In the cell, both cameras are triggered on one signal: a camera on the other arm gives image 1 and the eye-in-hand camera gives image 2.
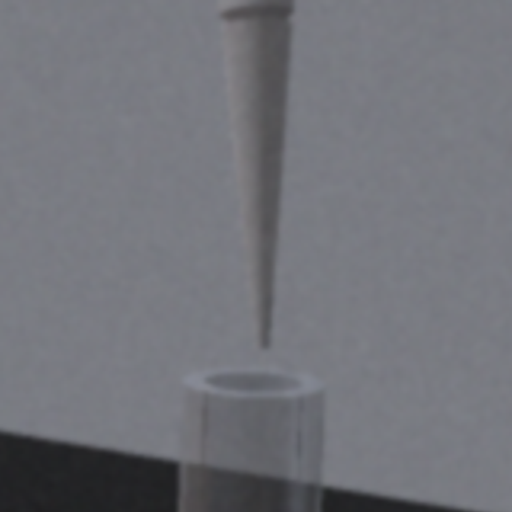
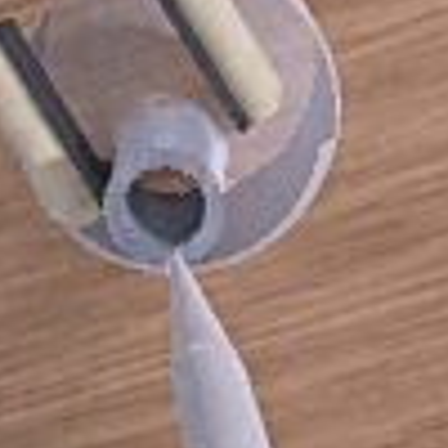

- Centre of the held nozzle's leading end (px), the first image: [262, 349]
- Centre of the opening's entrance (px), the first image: [253, 382]
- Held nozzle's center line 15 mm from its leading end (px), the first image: [259, 161]
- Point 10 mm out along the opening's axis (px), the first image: [257, 253]
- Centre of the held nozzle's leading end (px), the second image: [175, 259]
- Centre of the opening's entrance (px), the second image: [164, 207]
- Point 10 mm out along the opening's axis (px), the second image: [161, 228]
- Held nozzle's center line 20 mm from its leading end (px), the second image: [199, 347]
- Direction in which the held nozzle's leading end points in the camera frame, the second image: [0.01, -0.21, 0.98]
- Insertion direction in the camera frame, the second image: [0.12, -0.06, 0.99]
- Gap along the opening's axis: 2 mm
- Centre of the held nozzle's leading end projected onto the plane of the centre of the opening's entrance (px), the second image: [175, 255]
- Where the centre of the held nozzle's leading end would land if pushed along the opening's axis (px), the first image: [261, 371]
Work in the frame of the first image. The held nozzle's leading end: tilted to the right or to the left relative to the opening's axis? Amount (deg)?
Right, 3°
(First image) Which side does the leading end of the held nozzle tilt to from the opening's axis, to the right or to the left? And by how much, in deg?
Right, 3°
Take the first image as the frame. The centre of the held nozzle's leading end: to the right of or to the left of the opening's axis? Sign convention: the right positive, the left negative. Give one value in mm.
1
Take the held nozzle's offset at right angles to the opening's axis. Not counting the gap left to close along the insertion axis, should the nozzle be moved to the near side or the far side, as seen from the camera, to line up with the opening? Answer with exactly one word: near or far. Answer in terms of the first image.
near
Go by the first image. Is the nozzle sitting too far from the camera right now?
Yes
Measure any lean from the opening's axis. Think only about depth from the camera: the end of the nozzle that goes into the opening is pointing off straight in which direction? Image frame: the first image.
Toward the camera
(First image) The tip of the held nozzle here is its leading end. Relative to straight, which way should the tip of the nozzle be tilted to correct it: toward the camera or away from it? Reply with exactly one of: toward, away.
away
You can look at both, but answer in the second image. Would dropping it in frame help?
No
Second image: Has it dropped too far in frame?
Yes
